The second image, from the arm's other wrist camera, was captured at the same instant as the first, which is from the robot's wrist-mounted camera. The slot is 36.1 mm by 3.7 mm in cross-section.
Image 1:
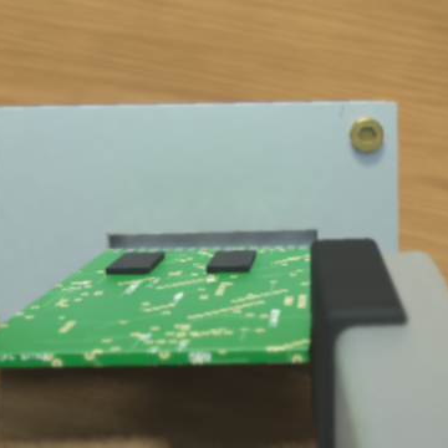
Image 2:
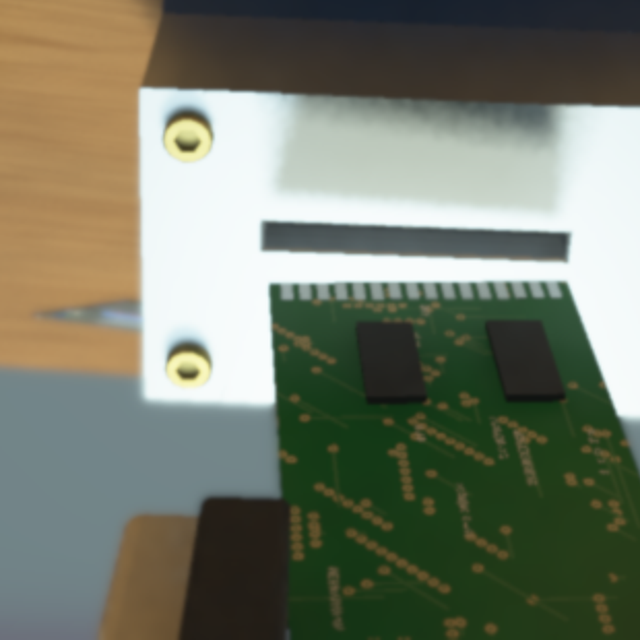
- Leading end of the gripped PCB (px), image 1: (212, 251)
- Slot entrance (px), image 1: (214, 243)
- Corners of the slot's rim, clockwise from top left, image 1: (108, 235), (317, 229), (318, 250), (109, 256)
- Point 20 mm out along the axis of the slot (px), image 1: (209, 263)
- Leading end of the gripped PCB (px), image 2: (418, 285)
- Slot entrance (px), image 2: (415, 241)
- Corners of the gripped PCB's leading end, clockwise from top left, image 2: (267, 280), (567, 278), (566, 290), (267, 293)
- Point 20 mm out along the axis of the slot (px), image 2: (422, 334)
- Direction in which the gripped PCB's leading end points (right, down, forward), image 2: [-0.08, -0.45, 0.89]
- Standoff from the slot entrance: 9.9 mm
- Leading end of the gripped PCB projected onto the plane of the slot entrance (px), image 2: (415, 242)
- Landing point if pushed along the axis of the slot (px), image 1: (214, 242)
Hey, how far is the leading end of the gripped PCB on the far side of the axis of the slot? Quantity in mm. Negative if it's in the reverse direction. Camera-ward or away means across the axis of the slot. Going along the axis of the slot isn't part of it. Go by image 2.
+0.1
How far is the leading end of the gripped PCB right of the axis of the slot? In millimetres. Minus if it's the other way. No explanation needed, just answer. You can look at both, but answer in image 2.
0.0
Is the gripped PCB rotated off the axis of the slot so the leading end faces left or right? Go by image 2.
Left
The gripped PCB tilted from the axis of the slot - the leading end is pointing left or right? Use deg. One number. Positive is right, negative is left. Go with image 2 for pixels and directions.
-5
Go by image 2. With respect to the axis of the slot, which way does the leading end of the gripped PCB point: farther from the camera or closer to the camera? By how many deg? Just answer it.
Closer, 1 degree
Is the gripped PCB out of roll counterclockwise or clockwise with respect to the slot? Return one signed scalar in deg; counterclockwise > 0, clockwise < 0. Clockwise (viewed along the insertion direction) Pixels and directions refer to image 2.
0
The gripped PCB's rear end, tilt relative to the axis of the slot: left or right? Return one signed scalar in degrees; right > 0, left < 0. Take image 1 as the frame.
-5
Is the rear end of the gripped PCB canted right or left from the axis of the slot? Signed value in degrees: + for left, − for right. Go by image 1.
+5
